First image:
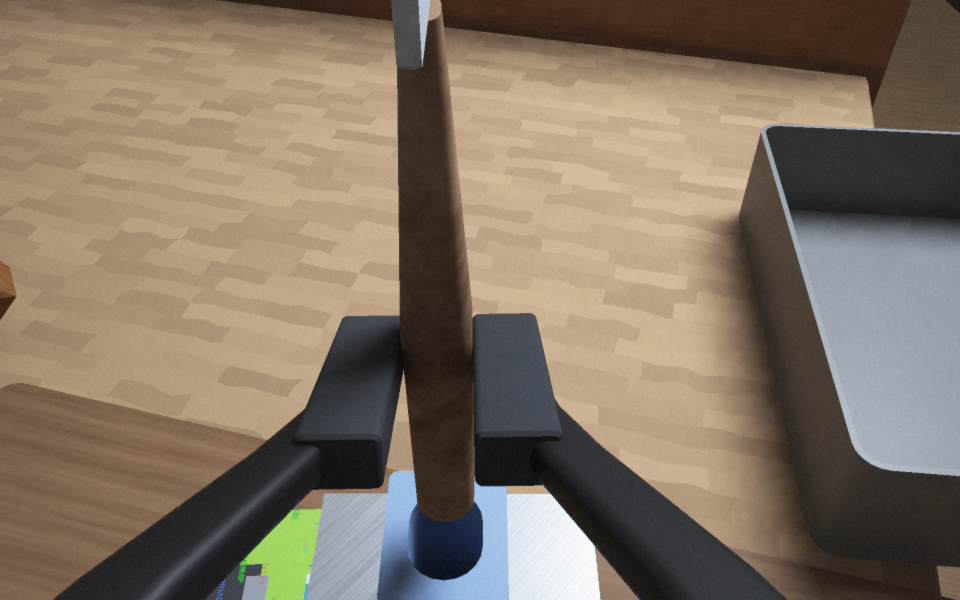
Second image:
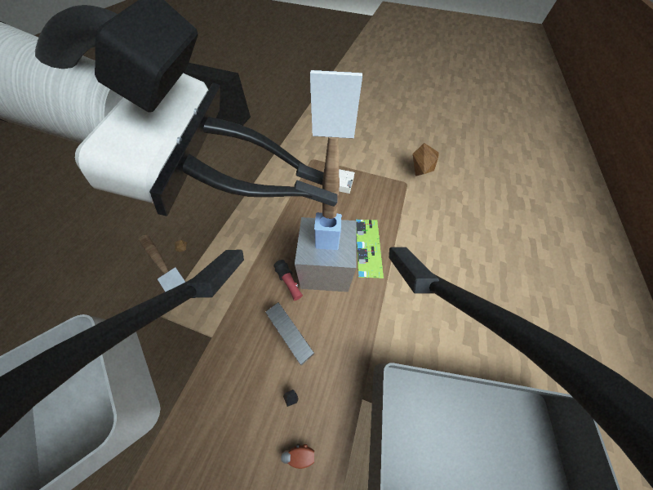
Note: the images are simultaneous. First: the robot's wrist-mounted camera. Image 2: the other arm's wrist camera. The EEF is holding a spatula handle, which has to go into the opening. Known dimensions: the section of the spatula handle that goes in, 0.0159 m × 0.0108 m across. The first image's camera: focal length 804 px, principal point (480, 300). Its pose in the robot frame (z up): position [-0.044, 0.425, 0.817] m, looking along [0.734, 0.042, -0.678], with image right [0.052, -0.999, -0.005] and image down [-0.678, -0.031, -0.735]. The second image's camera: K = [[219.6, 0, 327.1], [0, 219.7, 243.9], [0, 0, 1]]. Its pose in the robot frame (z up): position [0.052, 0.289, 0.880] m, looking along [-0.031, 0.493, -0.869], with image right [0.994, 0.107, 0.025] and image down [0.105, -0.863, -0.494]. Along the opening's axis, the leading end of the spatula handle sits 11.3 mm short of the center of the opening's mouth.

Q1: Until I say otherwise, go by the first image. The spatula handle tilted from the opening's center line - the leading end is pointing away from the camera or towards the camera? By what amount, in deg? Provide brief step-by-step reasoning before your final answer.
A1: Leading end at (446, 497)
50 mm back along its center line: (436, 308)
If it were straight, that would be at (435, 307)
The difference has a component of 0.8 px towards the camera
At about 4.56 px/mm, that's 0.8 / 4.56 = 0.2 mm
Its top leans asin(0.2 / 50) = 0° that way
Answer: 0°
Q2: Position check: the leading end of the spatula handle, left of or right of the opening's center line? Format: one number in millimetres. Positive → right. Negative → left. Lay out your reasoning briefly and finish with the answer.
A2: Leading end at (446, 497), opening at (445, 533)
Gap along the axis ≈ 11.3 mm
Pushed straight in, it lands at (448, 528)
Its miss has a component of 3.3 px right
Scale that way ≈ 4.97 px/mm
Offset = 3.3 / 4.97 = 0.7 mm
Answer: 0.7
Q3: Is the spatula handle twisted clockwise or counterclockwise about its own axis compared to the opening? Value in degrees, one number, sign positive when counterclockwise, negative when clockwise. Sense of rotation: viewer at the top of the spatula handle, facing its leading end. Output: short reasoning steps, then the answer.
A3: Across its leading end, its midline runs from (429, 496) to (463, 497)
Matched to the opening, that would run from (429, 496) to (463, 497)
So it's rolled about 0°
Answer: 0
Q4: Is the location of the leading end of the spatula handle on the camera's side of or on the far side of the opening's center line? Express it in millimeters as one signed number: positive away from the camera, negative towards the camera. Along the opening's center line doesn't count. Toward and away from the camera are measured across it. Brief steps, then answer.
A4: The first image: leading end at (446, 497), opening at (445, 533)
The second image: leading end at (329, 216), opening at (328, 221)
Let g be the gap along the axis, d the offset away from the first image's camera, and s the offset to the right in the first image
s ≈ 0.7 mm
In the first image it looks 6.7 mm out along the axis: 0.52 g + 0.86 d = 6.7
In the second image it looks 1.1 mm across the axis (right is positive): 1.0 d + 0.07 s = 1.1
Solving: g = 11.1 mm, d = 1.1 mm
Answer: 1.1
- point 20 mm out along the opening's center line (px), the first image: (441, 475)
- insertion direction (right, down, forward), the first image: [0.01, 0.73, 0.68]
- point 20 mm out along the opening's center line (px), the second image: (328, 210)
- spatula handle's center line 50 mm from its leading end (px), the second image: (331, 183)
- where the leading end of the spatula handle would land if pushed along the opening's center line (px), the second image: (329, 222)
